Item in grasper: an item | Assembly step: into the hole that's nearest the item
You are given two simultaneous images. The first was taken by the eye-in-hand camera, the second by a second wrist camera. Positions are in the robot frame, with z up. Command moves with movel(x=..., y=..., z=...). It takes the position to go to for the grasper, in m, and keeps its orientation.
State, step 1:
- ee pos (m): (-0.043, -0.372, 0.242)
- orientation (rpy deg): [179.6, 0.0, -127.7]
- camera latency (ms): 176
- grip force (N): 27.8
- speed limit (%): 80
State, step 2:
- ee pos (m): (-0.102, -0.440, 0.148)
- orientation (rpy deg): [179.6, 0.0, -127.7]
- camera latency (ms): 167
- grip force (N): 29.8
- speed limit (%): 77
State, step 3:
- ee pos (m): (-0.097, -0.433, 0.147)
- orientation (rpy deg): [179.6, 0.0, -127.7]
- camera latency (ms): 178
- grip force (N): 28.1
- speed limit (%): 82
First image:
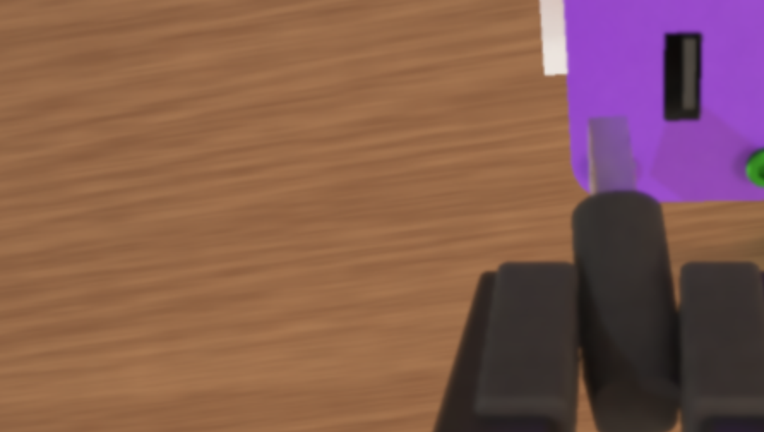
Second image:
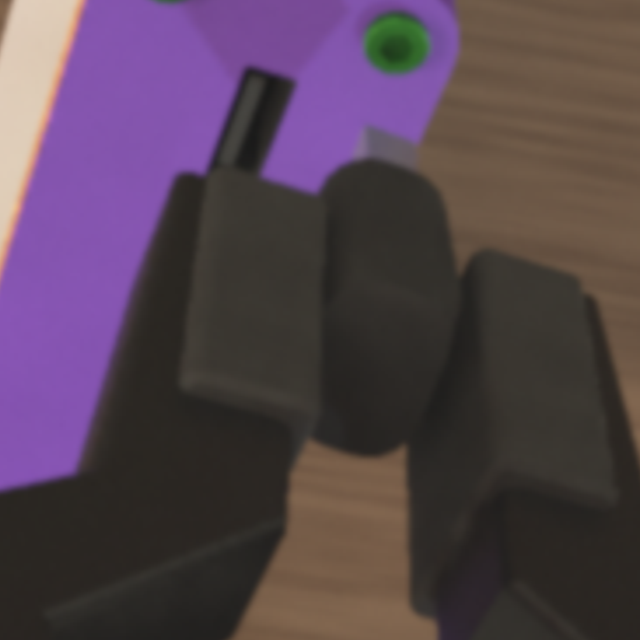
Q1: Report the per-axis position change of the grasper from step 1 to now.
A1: (-0.054, -0.061, -0.095)
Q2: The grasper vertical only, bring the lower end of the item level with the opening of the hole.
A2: movel(x=-0.097, y=-0.433, z=0.136)
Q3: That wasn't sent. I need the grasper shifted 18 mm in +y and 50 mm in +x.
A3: movel(x=-0.047, y=-0.415, z=0.147)
